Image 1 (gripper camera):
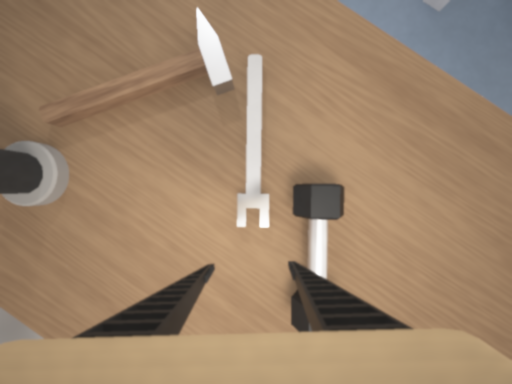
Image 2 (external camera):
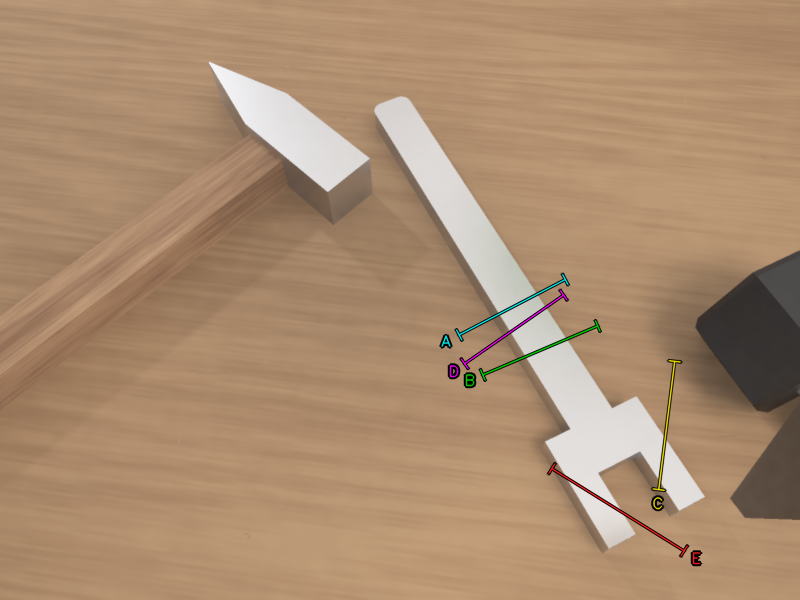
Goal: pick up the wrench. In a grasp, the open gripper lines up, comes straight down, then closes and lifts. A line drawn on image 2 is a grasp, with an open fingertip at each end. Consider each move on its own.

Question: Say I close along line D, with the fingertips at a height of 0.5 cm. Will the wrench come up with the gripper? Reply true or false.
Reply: true

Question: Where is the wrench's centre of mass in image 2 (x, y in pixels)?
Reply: (512, 303)

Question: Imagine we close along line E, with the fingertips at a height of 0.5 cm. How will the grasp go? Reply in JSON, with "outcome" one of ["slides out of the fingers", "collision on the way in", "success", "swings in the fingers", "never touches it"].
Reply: {"outcome": "collision on the way in"}

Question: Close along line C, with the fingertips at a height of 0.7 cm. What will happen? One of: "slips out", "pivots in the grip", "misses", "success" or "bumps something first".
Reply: bumps something first
